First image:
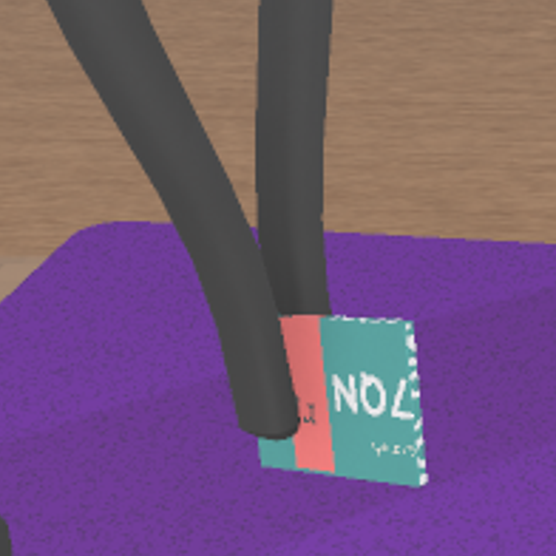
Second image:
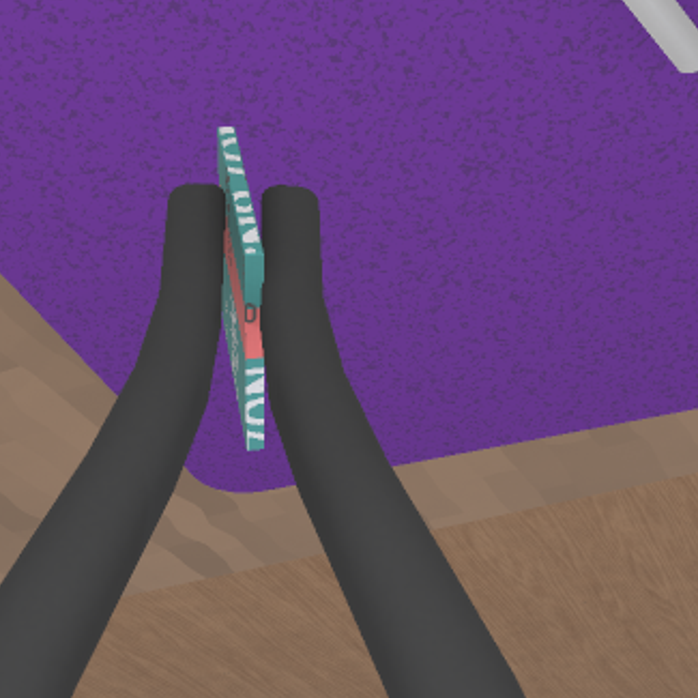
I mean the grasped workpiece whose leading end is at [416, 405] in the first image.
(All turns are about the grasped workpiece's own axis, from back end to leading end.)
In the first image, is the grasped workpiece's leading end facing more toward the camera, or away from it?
toward

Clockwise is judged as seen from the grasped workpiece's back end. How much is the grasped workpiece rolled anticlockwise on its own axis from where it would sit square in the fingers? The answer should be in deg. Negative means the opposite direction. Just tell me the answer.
+9

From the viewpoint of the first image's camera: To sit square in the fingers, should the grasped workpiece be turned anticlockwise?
yes
